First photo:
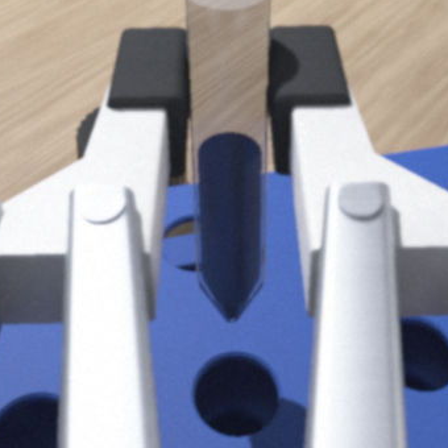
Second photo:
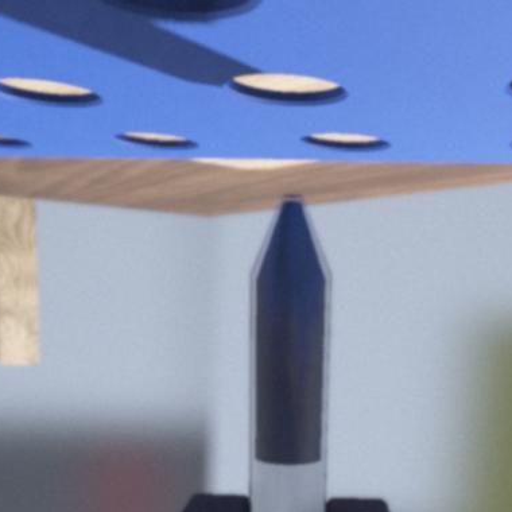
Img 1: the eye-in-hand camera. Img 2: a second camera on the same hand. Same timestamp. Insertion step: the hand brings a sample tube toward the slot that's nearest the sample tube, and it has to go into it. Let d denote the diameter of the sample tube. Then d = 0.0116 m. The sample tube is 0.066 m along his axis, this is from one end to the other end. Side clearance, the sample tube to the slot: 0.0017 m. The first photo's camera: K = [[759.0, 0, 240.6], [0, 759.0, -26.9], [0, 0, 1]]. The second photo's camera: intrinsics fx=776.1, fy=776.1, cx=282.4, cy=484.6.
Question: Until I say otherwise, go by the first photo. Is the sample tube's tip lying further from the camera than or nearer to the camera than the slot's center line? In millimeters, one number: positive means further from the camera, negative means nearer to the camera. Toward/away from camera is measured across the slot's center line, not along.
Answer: +6

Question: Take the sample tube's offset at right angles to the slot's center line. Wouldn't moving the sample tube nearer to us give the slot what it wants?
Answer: Yes

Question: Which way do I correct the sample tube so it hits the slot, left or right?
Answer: right

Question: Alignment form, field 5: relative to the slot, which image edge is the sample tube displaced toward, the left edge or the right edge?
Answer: Left edge

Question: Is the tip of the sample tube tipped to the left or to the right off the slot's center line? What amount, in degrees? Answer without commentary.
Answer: right, 2.5 degrees

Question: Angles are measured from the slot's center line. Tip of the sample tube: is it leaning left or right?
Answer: Right.
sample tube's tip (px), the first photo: (231, 315)
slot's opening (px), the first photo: (236, 392)
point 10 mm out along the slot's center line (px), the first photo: (239, 355)
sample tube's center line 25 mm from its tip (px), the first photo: (230, 210)
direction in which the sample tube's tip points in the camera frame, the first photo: [0.00, 0.88, 0.47]
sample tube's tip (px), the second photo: (292, 195)
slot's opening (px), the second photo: (285, 91)
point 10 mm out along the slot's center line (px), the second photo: (281, 176)
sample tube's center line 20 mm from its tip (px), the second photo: (289, 343)
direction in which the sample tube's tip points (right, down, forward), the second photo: [0.01, -0.97, -0.24]
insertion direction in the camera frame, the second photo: [0.06, -0.97, -0.25]
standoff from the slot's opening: 12 mm
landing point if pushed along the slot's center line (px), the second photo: (297, 104)
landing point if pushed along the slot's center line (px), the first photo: (229, 359)

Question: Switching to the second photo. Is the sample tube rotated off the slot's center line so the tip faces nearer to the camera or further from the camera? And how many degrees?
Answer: further, 0.4 degrees

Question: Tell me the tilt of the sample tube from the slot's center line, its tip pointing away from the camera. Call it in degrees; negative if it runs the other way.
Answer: +0.4
